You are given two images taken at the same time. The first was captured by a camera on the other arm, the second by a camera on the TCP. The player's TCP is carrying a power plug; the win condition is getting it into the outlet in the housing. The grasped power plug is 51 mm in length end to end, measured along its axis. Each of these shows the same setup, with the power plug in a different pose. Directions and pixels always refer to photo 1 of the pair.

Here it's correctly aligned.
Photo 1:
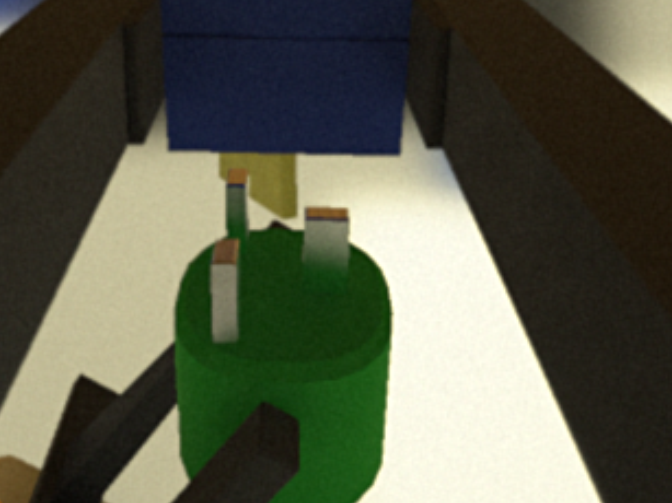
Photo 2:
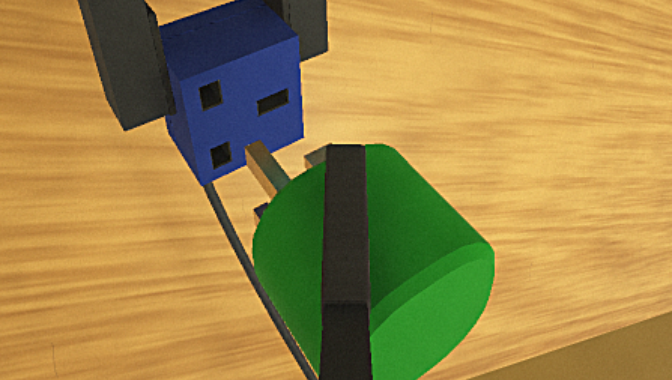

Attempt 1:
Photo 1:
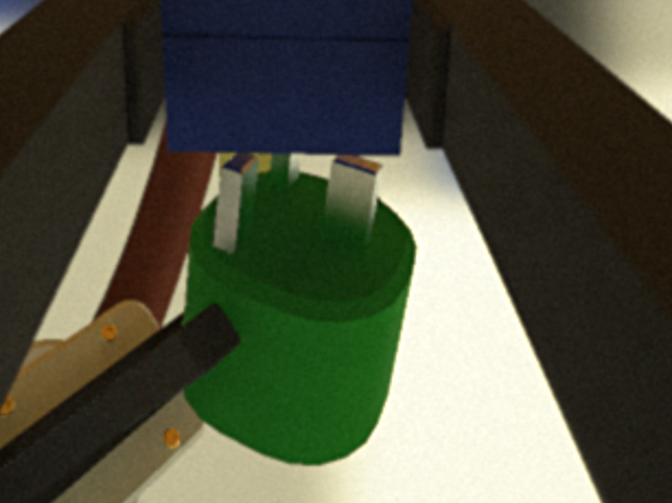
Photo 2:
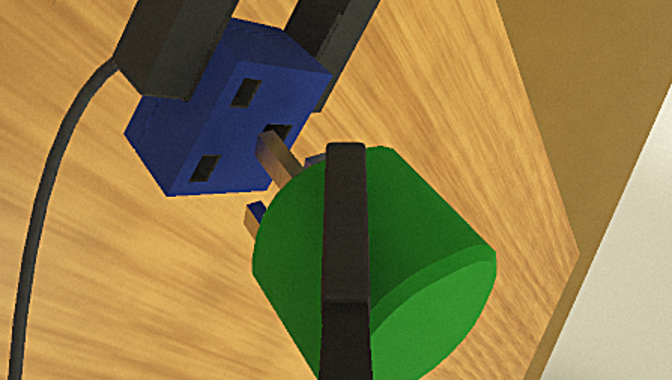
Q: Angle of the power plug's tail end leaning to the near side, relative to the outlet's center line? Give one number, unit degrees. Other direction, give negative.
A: 0
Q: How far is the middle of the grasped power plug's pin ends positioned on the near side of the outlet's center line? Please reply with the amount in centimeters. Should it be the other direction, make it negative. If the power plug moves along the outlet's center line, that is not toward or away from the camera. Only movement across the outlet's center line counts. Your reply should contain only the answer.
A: -0.2
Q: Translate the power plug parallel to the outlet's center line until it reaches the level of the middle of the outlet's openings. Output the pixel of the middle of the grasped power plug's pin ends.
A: (318, 90)

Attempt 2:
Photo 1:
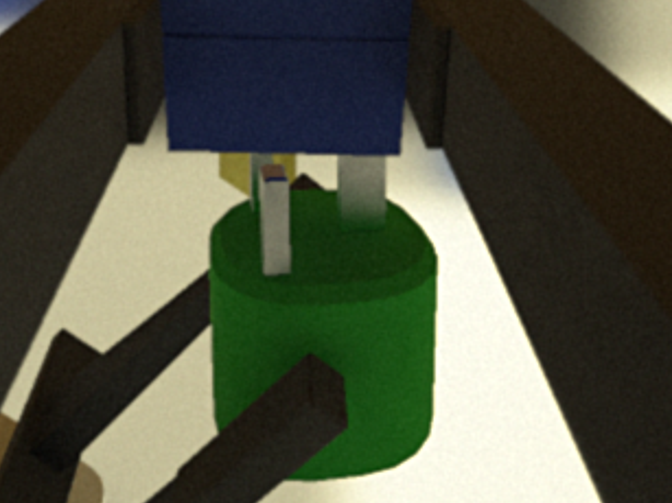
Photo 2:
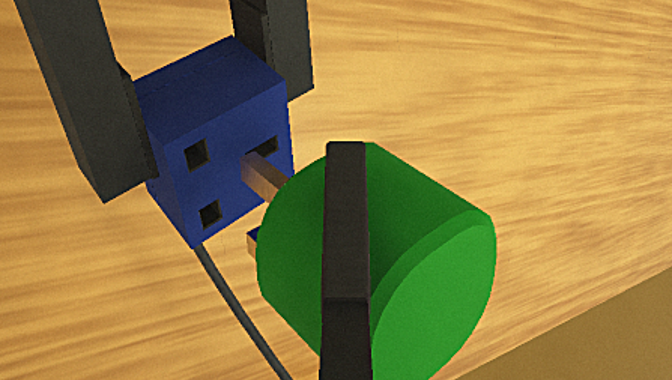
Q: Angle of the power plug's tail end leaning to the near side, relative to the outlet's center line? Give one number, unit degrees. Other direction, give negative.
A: +9
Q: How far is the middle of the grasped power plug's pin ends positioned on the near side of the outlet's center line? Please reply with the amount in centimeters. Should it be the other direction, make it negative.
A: -0.3
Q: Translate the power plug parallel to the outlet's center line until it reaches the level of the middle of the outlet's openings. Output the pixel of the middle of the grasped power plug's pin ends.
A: (321, 89)

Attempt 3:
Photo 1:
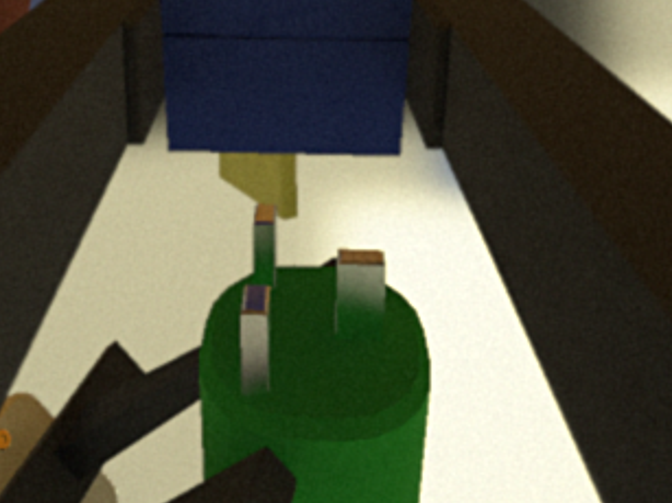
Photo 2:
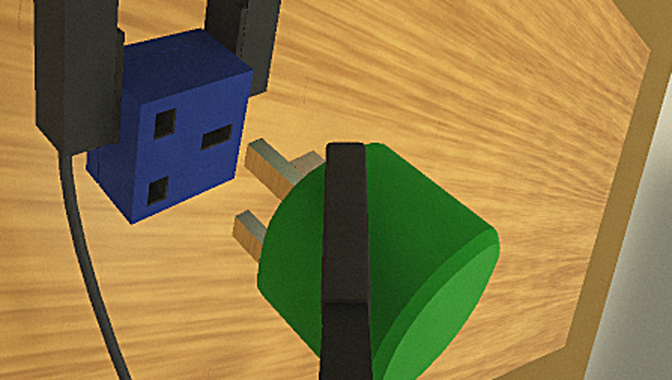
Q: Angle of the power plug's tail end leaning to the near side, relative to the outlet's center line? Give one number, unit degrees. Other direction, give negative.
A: 0
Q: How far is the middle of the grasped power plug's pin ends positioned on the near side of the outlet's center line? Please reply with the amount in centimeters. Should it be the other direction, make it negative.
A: +0.8
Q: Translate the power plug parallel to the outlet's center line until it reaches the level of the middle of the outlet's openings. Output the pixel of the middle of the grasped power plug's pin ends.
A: (321, 117)

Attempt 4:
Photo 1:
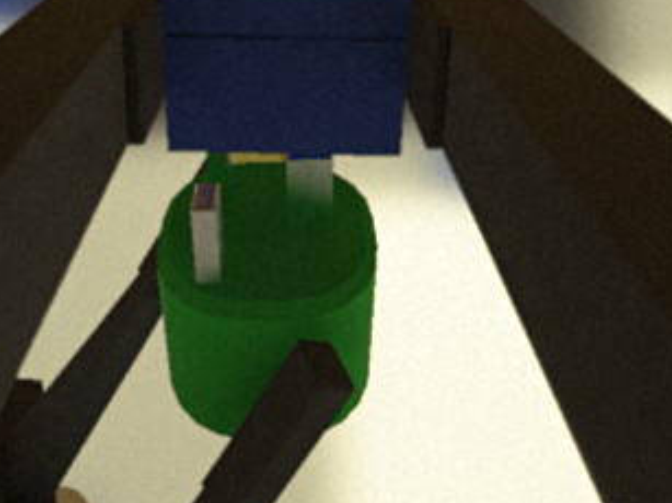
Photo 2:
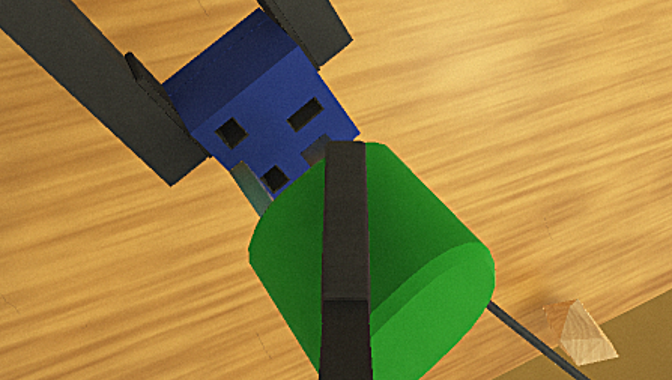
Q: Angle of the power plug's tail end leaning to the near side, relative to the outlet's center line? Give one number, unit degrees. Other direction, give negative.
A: -8
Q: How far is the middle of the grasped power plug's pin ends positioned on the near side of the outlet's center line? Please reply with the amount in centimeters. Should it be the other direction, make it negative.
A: 0.0
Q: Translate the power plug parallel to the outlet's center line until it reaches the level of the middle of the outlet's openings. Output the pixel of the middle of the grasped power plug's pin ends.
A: (266, 94)
